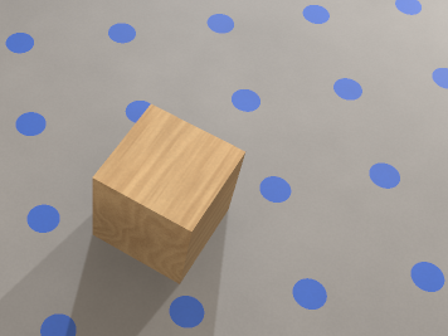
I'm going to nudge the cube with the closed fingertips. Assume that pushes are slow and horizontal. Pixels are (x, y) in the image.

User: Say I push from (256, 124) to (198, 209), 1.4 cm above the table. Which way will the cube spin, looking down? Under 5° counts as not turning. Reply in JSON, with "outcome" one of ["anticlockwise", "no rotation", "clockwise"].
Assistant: {"outcome": "clockwise"}
